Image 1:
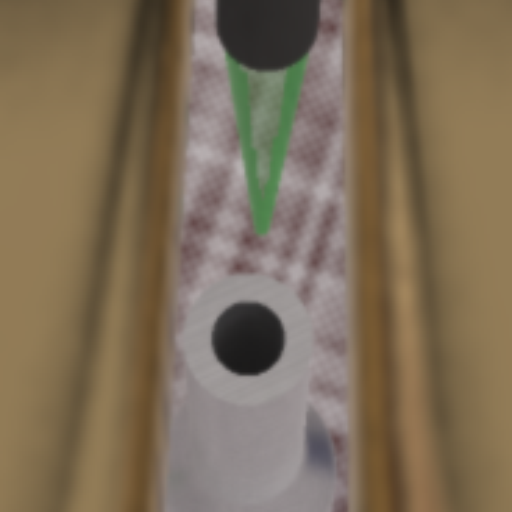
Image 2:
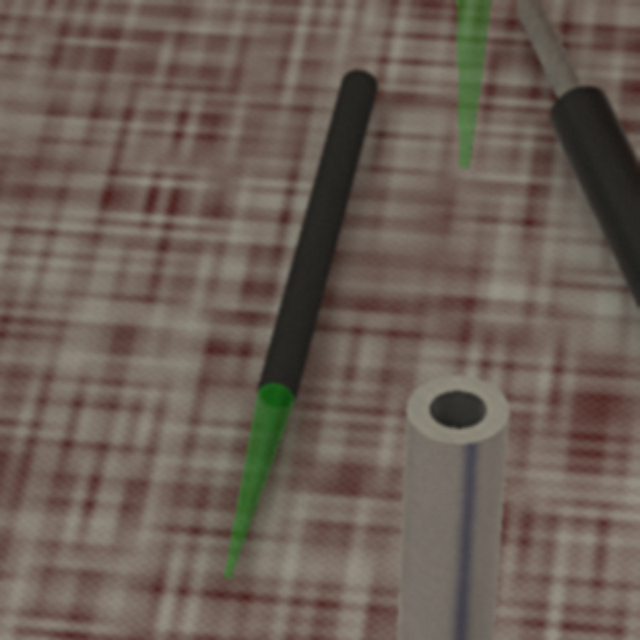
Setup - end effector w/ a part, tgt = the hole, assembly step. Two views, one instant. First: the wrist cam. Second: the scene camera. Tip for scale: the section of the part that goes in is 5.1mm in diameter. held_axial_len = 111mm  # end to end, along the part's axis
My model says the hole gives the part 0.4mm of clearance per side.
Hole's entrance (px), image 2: (458, 409)
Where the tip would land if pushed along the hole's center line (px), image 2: (451, 416)
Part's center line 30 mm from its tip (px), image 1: (266, 71)
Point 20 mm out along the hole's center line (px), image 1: (248, 265)
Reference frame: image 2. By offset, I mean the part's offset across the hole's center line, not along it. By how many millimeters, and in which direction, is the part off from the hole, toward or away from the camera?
1.1 mm toward the camera
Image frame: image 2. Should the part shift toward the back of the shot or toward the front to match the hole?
Toward the back
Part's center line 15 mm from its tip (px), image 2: (472, 35)
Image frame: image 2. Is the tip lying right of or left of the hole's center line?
Left
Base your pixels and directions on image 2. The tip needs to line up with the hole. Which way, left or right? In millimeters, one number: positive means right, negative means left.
0.7
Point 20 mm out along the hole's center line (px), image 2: (466, 256)
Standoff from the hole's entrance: 32.0 mm
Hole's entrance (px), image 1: (248, 338)
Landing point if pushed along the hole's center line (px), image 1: (258, 349)
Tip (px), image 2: (464, 165)
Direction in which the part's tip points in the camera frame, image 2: [0.07, 0.68, 0.73]
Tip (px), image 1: (261, 228)
